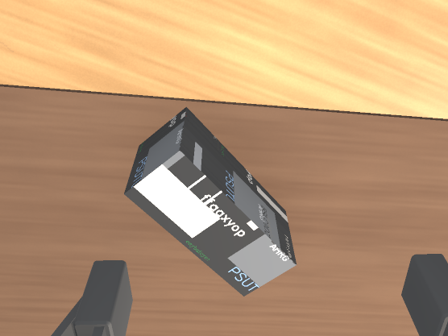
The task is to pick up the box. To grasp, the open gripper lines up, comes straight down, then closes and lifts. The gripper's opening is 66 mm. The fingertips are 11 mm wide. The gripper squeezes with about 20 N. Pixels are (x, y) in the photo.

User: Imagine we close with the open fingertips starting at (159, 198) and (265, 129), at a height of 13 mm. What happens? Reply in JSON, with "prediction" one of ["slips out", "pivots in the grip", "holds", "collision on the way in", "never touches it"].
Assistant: {"prediction": "holds"}
